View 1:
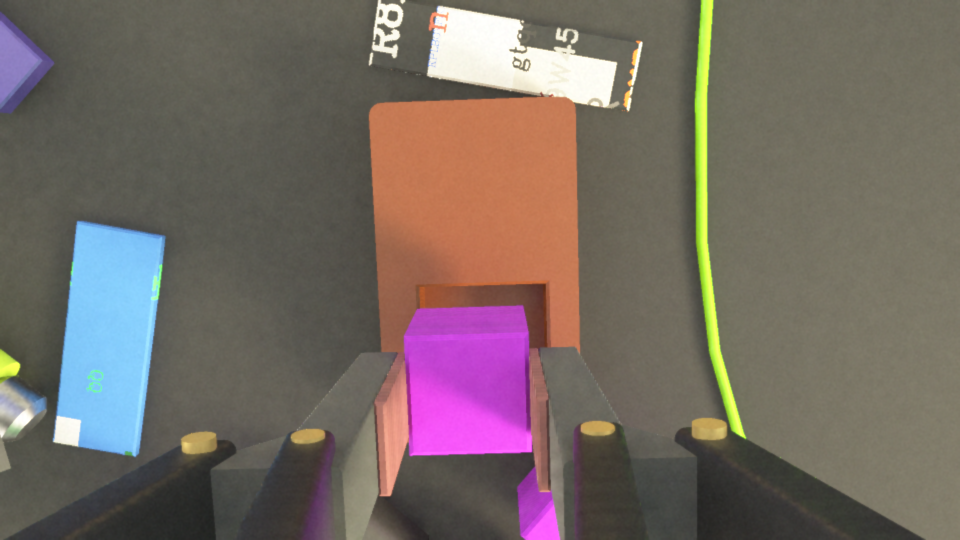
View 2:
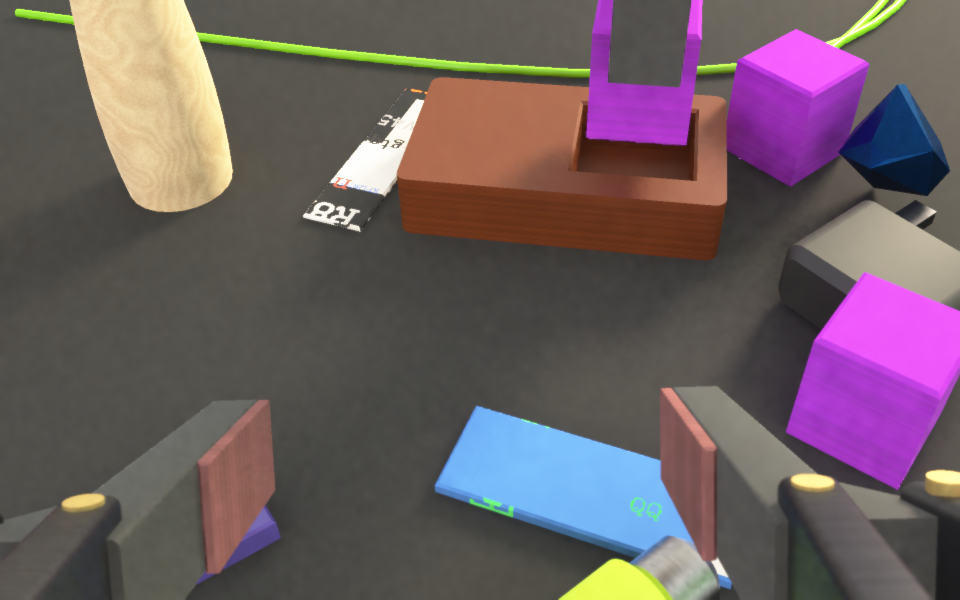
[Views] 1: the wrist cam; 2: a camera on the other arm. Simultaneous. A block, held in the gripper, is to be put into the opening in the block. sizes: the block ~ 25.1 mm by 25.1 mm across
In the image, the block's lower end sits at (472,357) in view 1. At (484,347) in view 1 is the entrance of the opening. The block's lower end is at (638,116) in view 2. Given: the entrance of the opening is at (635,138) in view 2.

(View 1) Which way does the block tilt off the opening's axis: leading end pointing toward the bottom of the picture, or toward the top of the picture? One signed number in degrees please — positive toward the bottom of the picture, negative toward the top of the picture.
0
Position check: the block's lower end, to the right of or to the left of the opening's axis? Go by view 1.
Left
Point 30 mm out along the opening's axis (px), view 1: (482,380)
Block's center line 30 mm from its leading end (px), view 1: (468,394)
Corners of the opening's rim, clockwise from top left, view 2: (583,102), (695,110), (693,179), (571,169)
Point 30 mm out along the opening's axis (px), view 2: (645,39)
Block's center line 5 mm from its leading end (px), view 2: (640,100)
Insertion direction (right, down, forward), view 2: [0.03, 0.71, 0.70]
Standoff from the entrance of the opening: 9 mm
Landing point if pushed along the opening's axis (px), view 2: (635,145)
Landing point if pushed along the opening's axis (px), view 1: (473,348)
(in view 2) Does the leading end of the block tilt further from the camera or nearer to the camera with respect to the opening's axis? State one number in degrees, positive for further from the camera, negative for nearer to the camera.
0
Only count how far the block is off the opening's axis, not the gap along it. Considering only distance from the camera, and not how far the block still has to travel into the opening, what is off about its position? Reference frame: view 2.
It is too close to the camera
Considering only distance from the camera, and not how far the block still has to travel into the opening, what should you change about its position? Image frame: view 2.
Move it farther from the camera
